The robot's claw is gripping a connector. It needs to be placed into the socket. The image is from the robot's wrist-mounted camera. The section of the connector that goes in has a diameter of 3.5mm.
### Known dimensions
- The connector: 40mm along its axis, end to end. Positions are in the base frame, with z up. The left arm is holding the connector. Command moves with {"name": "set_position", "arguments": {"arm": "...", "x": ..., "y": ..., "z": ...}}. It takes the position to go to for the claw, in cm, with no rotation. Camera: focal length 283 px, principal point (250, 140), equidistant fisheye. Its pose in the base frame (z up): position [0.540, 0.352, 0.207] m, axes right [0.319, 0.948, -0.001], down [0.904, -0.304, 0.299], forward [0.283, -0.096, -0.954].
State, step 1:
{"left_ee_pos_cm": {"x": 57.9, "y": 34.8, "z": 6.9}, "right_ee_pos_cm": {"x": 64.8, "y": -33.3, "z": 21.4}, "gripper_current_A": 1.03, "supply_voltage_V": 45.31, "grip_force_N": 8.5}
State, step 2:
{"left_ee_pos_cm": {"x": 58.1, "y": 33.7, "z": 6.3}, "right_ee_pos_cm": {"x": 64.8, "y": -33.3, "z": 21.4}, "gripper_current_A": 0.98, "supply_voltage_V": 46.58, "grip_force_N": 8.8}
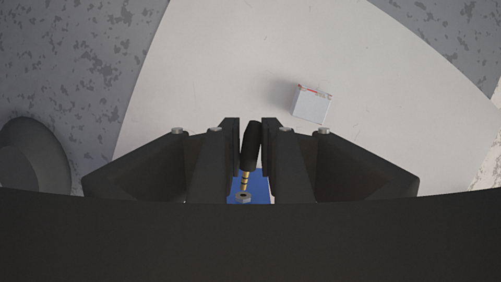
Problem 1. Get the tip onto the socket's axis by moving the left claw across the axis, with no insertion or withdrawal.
{"name": "set_position", "arguments": {"arm": "left", "x": 58.1, "y": 33.7, "z": 6.5}}
